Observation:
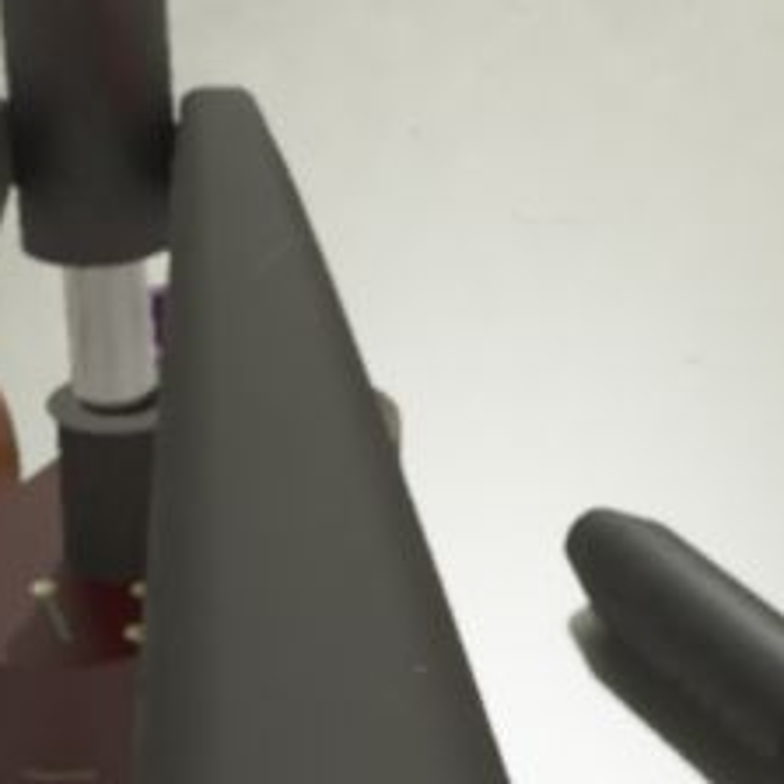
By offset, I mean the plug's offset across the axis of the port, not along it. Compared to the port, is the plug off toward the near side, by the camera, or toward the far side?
Toward the near side, 13.2 mm.
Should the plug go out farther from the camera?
Yes
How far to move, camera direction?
13.2 mm away from the camera.
